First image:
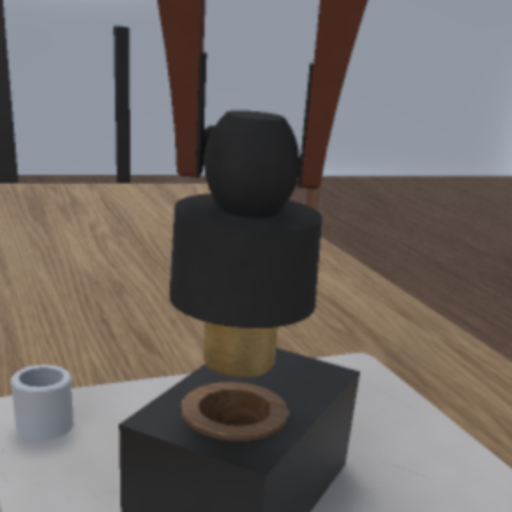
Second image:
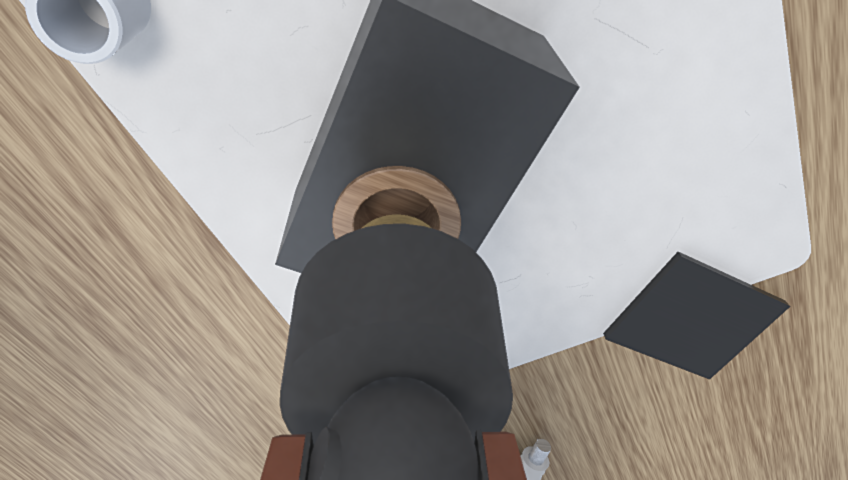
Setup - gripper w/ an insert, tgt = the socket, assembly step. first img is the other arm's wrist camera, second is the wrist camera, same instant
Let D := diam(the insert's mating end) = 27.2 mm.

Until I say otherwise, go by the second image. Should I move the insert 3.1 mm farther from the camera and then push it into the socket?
Yes. It's already straight, so go ahead.
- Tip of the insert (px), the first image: x=238, y=362
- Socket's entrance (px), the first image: x=235, y=406
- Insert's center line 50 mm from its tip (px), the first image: x=247, y=232
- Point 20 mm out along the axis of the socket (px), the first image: x=238, y=360
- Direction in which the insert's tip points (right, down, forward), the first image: [-0.09, 0.88, 0.47]
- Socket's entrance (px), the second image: x=396, y=226
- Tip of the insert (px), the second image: x=396, y=251
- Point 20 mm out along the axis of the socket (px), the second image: x=397, y=264
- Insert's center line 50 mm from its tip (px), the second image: x=397, y=380
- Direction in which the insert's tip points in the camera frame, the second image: [-0.04, -0.57, 0.82]
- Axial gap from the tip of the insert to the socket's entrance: 17.9 mm
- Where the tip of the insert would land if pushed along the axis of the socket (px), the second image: x=396, y=218
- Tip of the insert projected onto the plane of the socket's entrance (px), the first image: x=235, y=402
